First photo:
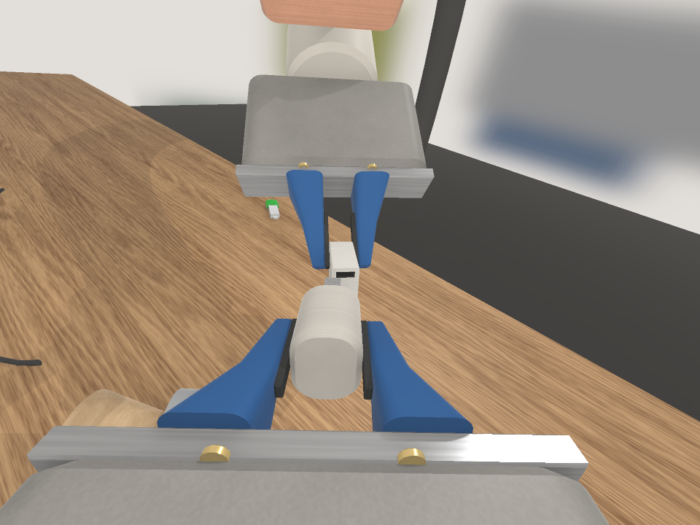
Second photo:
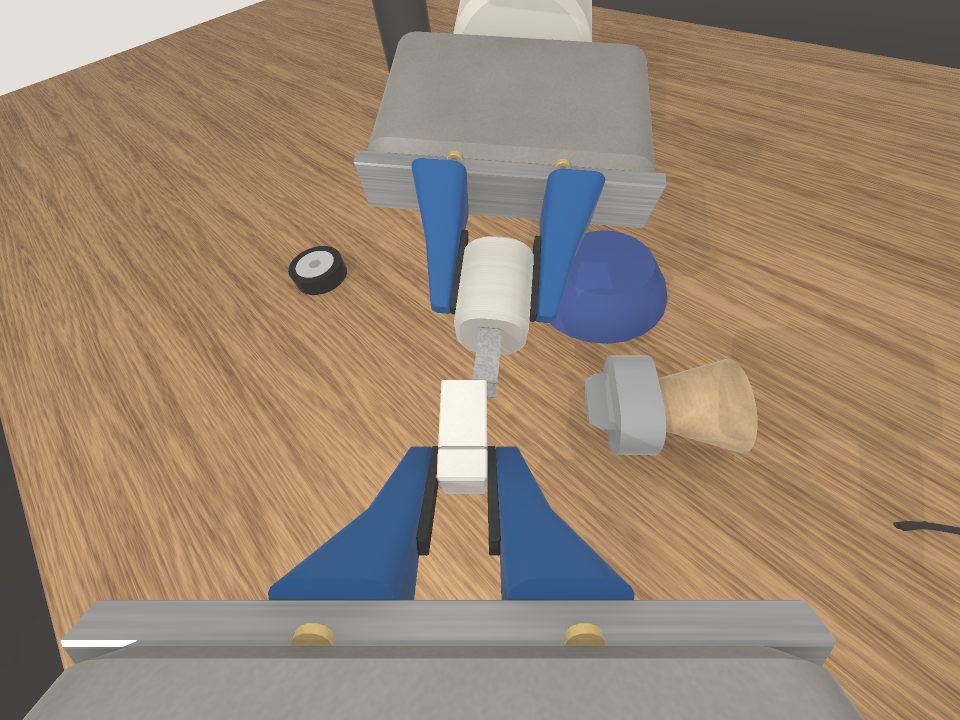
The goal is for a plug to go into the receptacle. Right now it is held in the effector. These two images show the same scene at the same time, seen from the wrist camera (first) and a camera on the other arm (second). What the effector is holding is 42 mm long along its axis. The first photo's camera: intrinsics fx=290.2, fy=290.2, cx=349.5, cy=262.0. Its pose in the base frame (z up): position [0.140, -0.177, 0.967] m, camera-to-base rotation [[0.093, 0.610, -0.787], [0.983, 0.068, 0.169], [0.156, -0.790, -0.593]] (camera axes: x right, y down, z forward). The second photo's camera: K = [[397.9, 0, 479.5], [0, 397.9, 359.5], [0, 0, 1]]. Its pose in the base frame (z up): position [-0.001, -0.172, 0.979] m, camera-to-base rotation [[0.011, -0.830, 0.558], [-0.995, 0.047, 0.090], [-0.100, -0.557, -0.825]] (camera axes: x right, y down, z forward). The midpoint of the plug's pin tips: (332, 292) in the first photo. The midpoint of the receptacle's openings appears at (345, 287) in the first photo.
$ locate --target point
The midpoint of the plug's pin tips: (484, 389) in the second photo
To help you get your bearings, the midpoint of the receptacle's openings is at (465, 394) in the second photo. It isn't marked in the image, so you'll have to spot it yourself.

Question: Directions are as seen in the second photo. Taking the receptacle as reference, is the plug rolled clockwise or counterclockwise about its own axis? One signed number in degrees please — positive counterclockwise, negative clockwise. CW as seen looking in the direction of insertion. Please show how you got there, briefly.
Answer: Across its tip, its midline runs from (473, 388) to (496, 391)
Matched to the receptacle, that would run from (473, 388) to (496, 391)
So it's rolled about 0°
Answer: 0
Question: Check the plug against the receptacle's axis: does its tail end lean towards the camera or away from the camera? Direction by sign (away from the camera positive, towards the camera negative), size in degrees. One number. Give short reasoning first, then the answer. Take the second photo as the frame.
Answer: Tip at (484, 389)
30 mm back along its center line: (495, 294)
If it were straight, that would be at (484, 299)
The difference has a component of 5.7 px towards the camera
At about 1.99 px/mm, that's 5.7 / 1.99 = 2.9 mm
Its tail end leans asin(2.9 / 30) = 6° that way, so its tip points away from the camera
Answer: -6
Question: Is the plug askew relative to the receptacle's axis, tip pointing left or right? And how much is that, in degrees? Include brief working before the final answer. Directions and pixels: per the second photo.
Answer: Tip at (484, 389)
30 mm back along its center line: (495, 294)
If it were straight, that would be at (484, 299)
The difference has a component of 10.4 px right
At about 3.3 px/mm, that's 10.4 / 3.3 = 3.2 mm
Its tail end leans asin(3.2 / 30) = 6° that way, so its tip points left
Answer: 6 degrees left
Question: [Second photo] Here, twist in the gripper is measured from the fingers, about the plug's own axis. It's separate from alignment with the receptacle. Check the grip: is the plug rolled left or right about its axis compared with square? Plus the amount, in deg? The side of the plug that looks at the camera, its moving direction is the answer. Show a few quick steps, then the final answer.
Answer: Across its tip, its midline runs from (473, 388) to (496, 391)
Square in the fingers, that would run from (473, 388) to (496, 391)
So it's rolled about 0°
Answer: 0 degrees
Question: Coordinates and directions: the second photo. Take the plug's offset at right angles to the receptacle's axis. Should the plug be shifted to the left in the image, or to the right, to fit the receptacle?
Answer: It should be shifted to the left.
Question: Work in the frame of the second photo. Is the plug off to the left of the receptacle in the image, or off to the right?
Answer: It's off to the right.
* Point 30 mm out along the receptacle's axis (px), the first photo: (353, 340)
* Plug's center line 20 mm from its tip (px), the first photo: (330, 322)
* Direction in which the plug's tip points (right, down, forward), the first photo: [-0.01, -0.43, 0.90]
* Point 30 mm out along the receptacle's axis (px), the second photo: (466, 302)
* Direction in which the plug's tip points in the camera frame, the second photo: [-0.11, 0.92, -0.37]
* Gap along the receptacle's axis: 1.9 mm
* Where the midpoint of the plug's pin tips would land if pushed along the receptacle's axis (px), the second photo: (484, 396)
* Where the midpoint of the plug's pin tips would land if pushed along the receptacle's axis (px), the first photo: (332, 289)
